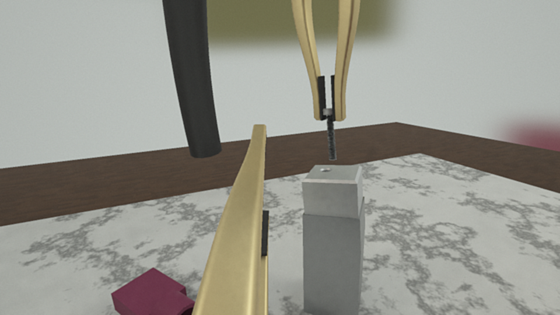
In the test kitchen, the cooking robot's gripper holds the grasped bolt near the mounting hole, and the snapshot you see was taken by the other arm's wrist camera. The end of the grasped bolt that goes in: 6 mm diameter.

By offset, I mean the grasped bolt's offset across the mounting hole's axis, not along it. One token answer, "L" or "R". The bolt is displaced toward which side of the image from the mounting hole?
R
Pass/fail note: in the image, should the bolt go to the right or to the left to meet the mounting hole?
To the left
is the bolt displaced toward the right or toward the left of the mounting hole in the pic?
toward the right
